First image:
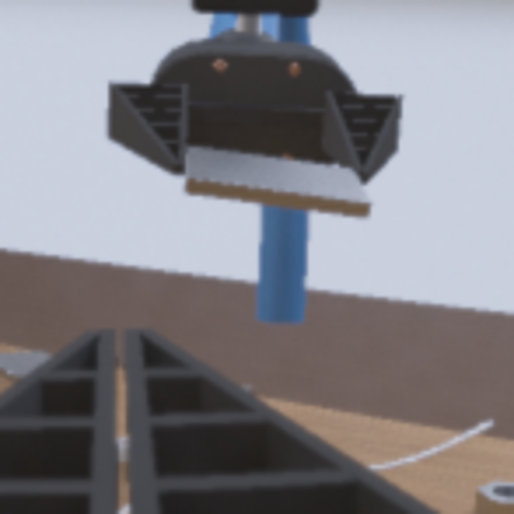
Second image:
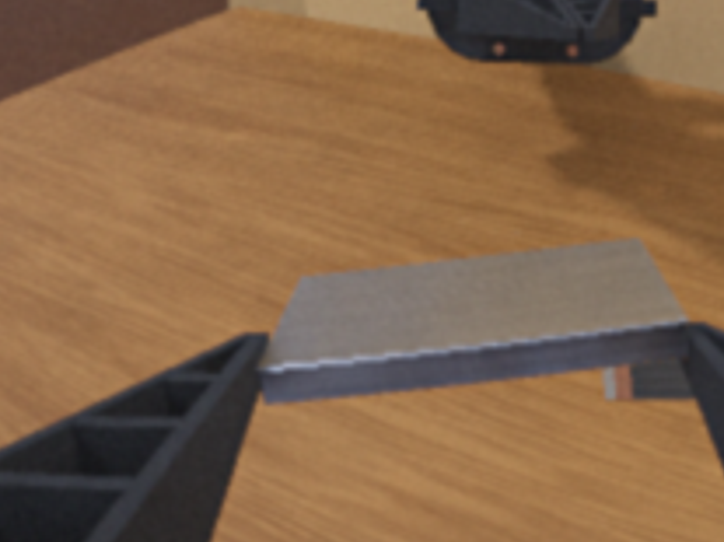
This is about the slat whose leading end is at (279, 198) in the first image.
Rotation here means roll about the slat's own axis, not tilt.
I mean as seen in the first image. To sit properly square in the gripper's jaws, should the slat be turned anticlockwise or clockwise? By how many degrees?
Anticlockwise, 5°
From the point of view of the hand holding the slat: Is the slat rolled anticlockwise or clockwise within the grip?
Anticlockwise
